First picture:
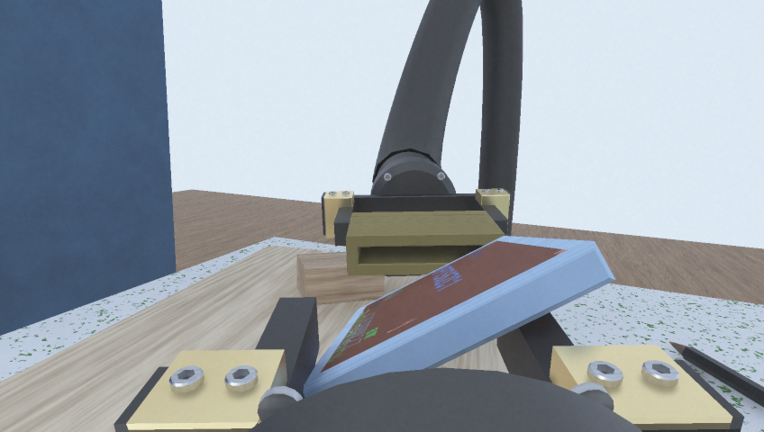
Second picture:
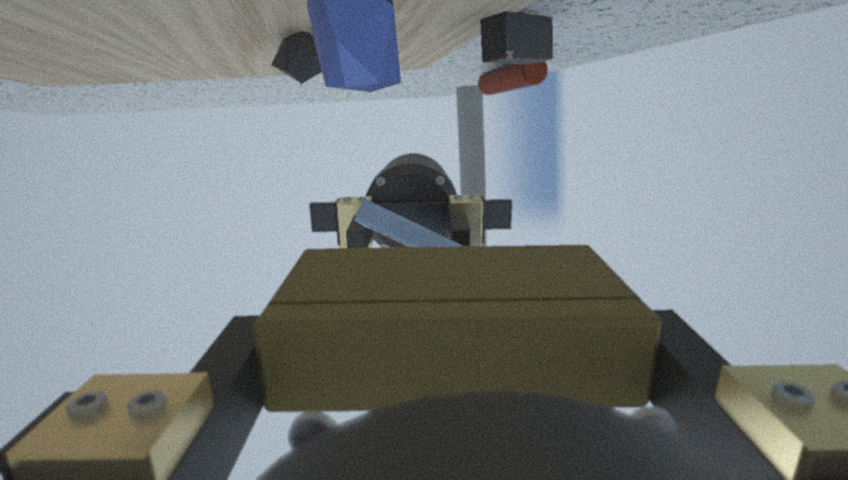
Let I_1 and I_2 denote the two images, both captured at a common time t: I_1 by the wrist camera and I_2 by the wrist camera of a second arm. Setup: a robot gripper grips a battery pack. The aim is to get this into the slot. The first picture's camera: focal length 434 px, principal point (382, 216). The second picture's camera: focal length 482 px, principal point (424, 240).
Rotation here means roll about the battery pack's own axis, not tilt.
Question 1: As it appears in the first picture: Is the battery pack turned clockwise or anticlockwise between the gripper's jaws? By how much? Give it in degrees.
Anticlockwise, 26 degrees
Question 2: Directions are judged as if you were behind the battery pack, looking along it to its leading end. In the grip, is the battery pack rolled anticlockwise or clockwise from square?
Anticlockwise
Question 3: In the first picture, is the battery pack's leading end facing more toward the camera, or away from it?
Away
